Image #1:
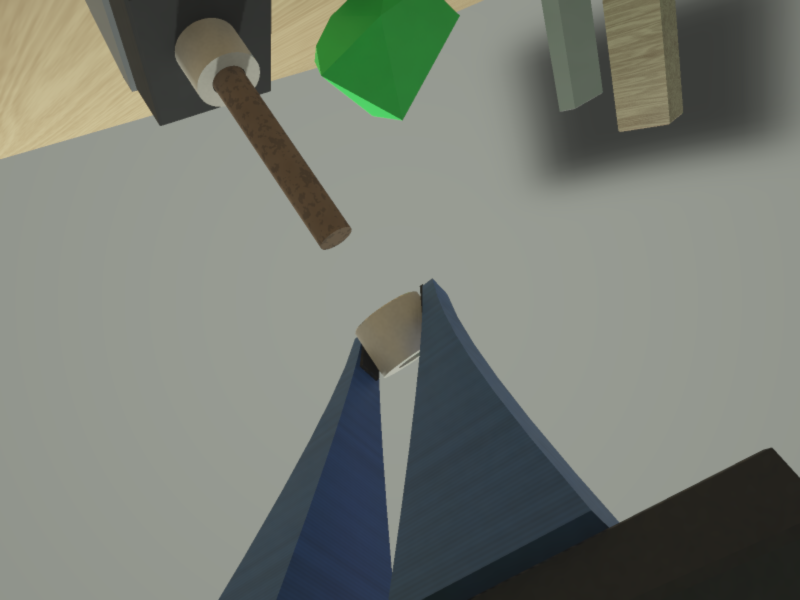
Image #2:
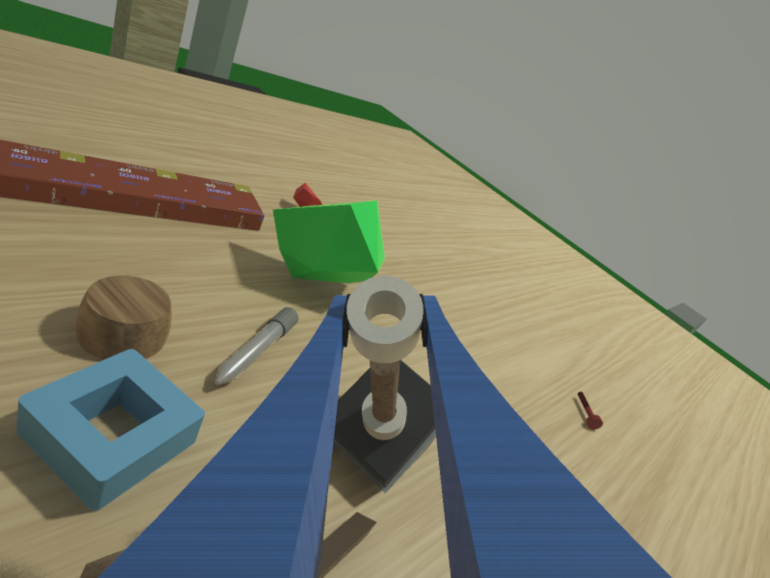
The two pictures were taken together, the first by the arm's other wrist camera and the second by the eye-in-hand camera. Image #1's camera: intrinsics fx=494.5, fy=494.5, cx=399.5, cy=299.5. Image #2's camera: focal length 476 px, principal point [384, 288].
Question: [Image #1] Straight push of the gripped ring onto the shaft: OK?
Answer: Yes. It's lined up and straight, so guide it straight on.
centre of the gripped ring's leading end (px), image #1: [386, 312]
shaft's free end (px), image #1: [336, 238]
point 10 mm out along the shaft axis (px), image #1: [358, 271]
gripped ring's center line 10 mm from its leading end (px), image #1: [409, 347]
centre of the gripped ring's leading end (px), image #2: [385, 330]
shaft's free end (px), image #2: [384, 361]
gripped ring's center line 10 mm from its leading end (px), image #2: [385, 313]
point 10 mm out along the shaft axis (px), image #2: [384, 348]
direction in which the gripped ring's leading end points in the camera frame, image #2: [0.00, 0.49, 0.87]
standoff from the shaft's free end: 22.3 mm
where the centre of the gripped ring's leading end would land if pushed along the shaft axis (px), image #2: [384, 362]
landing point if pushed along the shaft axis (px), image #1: [336, 238]
